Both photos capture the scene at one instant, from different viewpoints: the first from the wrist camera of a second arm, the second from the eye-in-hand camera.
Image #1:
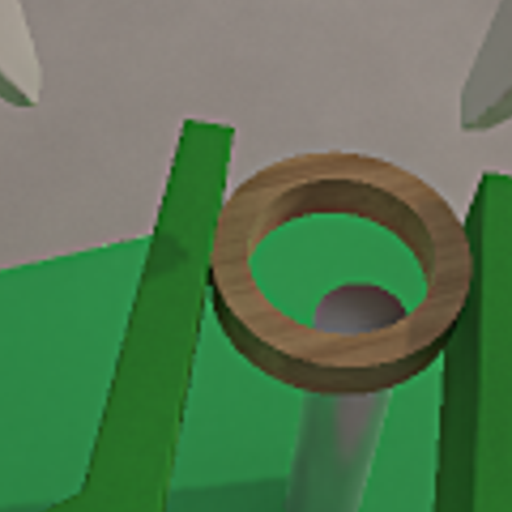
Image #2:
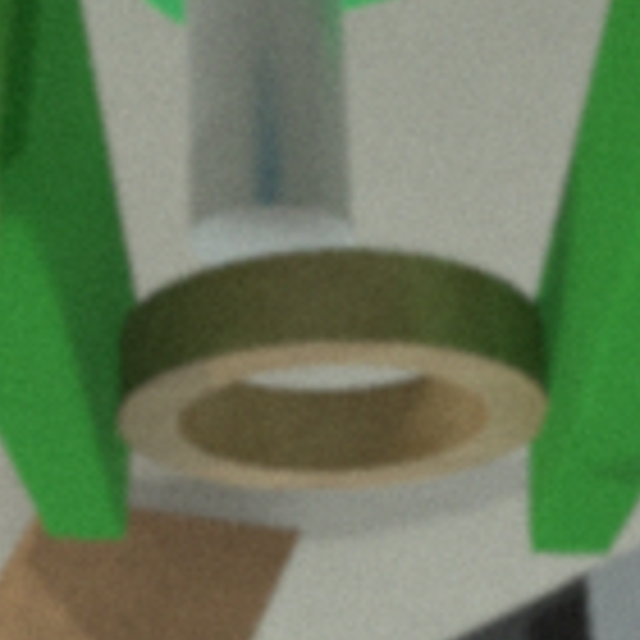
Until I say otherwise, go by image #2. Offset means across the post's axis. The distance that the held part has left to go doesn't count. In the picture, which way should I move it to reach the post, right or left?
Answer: left

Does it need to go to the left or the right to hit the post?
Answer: left

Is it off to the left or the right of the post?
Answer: right
